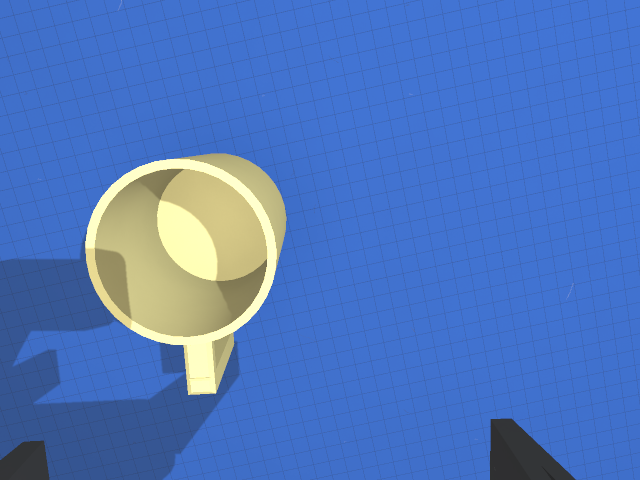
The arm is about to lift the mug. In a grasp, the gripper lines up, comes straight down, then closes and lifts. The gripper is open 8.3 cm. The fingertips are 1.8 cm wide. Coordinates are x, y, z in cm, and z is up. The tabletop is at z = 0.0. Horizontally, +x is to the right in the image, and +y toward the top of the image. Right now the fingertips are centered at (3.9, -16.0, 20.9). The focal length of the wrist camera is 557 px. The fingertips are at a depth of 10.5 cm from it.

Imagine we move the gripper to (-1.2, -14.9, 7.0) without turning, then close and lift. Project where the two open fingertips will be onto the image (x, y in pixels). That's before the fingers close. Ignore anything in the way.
(77, 264) and (271, 256)

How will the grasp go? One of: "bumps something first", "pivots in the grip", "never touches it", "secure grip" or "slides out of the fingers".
bumps something first
